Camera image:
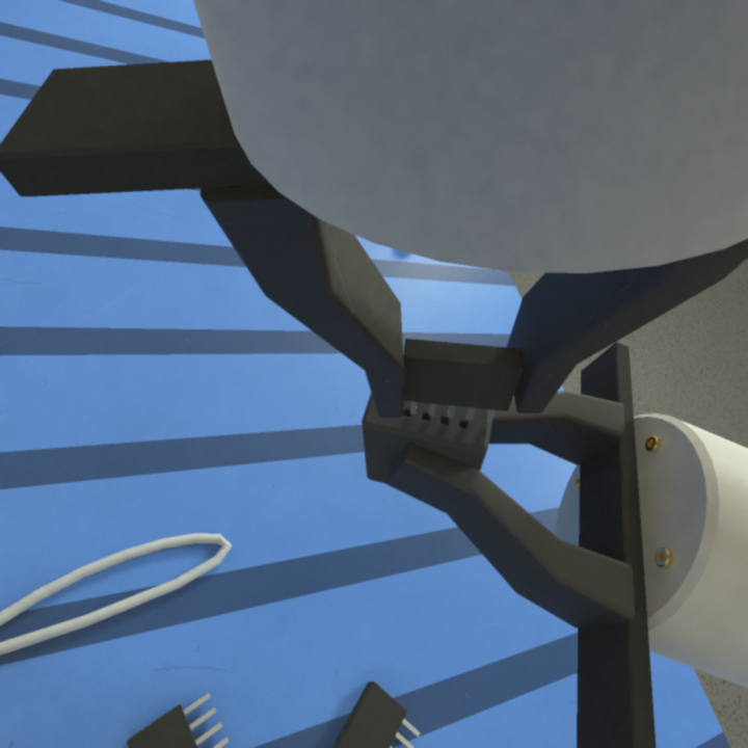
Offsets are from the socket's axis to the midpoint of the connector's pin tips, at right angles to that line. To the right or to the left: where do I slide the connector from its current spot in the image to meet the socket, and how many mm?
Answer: To the left, 7 mm

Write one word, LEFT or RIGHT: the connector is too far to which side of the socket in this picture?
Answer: RIGHT

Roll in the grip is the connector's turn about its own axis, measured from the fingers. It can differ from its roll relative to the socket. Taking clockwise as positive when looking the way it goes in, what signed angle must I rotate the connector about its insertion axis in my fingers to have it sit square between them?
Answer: -8.4°

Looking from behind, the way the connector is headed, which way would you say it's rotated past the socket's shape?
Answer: Counterclockwise.
